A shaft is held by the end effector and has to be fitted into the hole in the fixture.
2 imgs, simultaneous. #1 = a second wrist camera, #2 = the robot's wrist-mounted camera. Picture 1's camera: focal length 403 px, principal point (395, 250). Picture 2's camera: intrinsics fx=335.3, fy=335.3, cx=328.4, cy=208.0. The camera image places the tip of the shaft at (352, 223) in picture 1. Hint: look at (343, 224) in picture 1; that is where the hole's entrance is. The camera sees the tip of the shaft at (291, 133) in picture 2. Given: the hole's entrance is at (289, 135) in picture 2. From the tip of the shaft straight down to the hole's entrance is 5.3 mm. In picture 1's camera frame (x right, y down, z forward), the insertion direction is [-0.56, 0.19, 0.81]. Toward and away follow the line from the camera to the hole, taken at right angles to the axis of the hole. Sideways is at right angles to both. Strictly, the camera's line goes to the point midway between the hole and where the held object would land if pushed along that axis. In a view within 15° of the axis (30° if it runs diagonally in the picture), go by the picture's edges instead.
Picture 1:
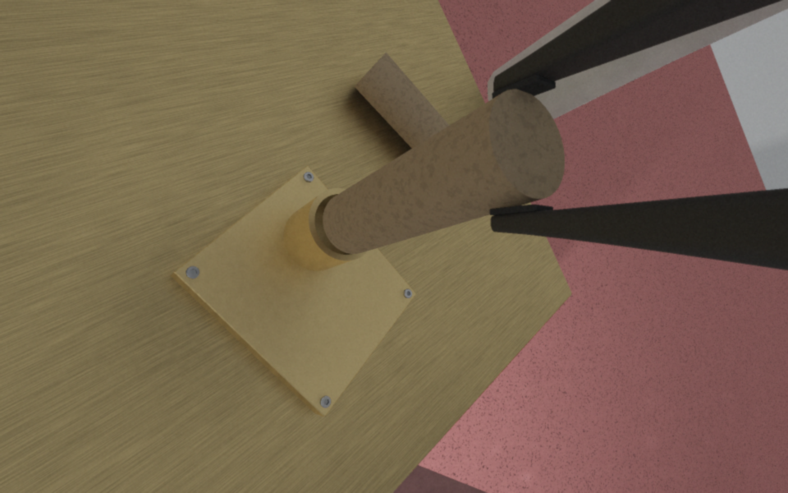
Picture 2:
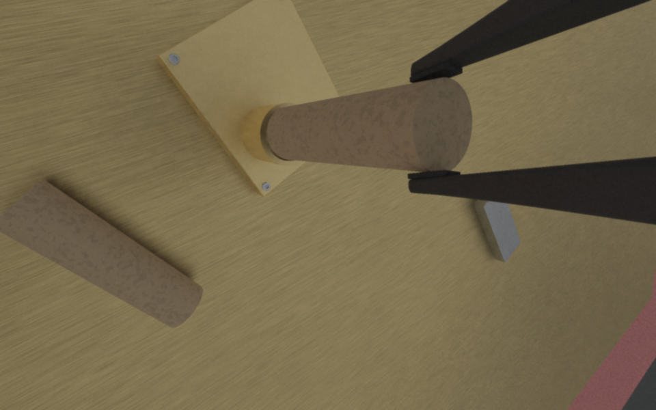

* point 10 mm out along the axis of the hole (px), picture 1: (353, 219)
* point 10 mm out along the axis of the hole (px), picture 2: (297, 135)
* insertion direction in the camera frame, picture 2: [-0.53, -0.20, 0.82]
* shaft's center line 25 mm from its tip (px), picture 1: (378, 211)
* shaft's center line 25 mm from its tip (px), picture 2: (313, 132)
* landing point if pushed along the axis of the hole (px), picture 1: (346, 225)

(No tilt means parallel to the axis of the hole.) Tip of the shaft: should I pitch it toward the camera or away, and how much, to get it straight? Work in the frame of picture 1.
Toward, 2.7°
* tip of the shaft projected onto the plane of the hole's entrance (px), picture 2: (287, 133)

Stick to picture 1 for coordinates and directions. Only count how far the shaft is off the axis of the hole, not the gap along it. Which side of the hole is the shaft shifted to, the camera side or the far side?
The far side, 1.2 mm.

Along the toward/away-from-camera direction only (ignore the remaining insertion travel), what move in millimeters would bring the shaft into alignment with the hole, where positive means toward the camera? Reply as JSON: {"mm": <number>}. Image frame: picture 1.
{"mm": 1.2}

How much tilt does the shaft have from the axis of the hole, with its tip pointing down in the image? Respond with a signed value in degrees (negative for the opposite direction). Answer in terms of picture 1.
-1.3

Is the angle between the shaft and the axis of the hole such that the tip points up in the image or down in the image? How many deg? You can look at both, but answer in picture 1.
1.3 degrees up

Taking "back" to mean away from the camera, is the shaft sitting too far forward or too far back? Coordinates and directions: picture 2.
too far forward
